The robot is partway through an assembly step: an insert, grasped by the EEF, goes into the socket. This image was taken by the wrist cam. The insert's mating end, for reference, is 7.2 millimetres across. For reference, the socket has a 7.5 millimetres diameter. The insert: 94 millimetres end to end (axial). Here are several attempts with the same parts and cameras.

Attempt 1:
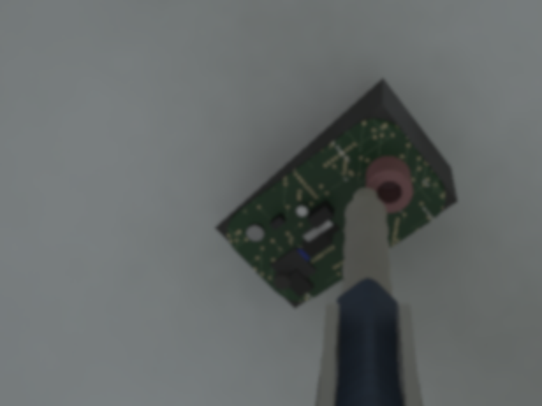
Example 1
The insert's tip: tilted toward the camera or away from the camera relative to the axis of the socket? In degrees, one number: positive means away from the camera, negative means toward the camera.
0
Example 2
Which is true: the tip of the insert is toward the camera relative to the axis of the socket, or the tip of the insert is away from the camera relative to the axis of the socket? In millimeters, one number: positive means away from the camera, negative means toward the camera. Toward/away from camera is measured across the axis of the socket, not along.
+0.9
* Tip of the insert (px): (365, 198)
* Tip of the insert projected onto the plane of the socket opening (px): (365, 196)

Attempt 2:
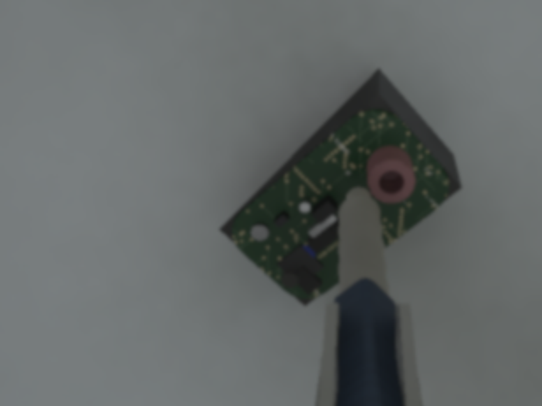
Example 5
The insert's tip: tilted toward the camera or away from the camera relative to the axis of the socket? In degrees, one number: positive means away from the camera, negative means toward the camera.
0
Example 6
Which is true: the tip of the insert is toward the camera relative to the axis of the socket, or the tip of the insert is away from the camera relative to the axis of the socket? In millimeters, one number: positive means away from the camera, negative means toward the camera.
+4.0
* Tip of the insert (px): (358, 198)
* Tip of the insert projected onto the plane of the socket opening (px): (358, 197)

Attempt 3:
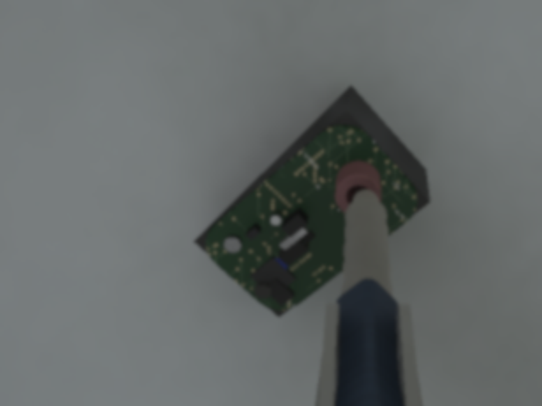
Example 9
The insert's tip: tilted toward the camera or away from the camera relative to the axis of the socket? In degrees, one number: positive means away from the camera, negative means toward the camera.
0
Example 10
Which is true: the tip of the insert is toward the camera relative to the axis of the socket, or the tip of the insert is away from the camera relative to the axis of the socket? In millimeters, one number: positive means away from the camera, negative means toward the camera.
+0.1
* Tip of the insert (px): (365, 200)
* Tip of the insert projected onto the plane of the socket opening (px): (365, 196)

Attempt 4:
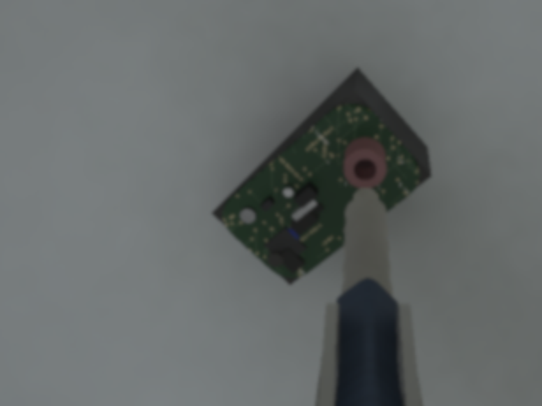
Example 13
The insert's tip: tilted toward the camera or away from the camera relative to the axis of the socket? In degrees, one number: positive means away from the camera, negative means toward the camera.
0
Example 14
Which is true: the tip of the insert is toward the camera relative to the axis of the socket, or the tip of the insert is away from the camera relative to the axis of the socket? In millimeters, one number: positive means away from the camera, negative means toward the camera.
+0.1
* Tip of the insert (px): (365, 198)
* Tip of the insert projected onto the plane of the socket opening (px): (365, 170)

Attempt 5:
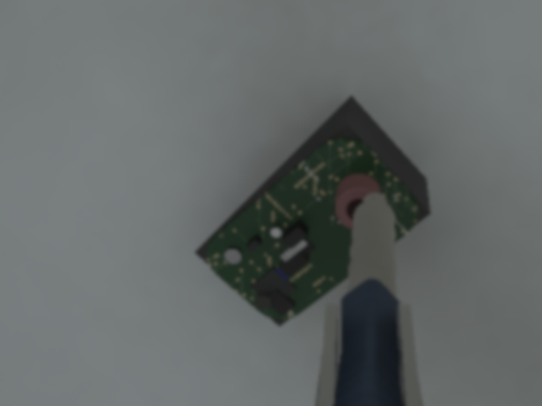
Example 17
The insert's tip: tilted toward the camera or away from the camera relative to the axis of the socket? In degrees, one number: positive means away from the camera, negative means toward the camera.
+2
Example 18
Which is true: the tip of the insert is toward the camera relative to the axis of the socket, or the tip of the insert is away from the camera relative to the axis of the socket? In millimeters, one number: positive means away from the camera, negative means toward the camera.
-2.5
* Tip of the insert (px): (374, 203)
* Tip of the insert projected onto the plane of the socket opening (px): (374, 202)

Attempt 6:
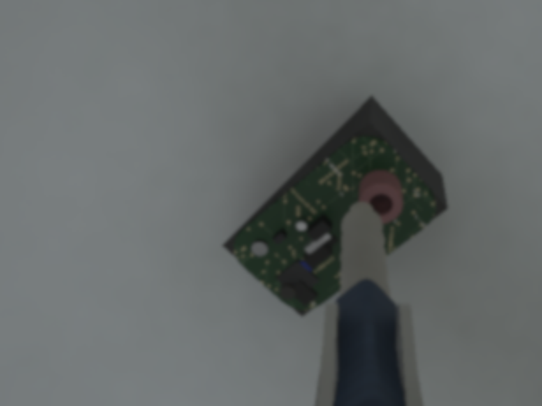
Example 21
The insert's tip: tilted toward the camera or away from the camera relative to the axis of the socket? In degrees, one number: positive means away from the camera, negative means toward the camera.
+4
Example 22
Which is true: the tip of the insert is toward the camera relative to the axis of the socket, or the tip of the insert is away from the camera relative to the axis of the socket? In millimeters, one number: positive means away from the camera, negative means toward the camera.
-3.1
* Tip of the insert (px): (361, 212)
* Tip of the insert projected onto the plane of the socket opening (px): (361, 196)

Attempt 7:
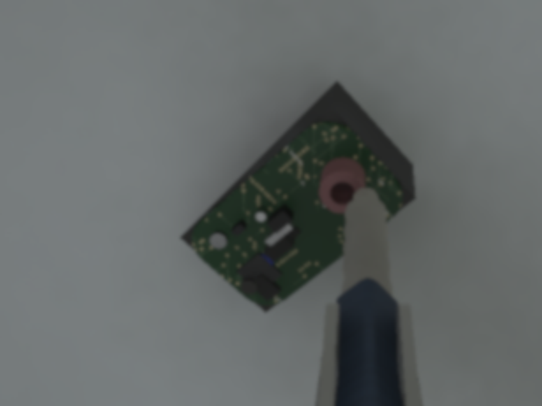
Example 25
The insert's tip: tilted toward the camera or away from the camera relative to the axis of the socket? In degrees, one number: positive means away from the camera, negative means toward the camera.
0
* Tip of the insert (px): (365, 198)
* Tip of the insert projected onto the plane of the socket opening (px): (365, 193)

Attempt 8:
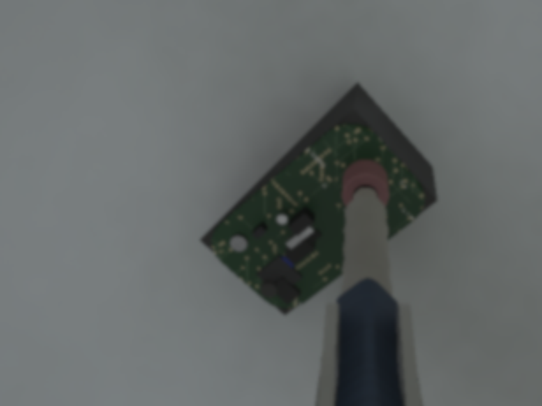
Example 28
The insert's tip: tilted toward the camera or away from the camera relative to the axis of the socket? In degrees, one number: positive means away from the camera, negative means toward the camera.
0
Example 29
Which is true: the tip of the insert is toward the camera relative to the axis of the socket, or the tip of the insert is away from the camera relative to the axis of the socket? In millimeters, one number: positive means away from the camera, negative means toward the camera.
0.0
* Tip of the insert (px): (365, 198)
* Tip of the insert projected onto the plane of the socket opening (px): (365, 196)
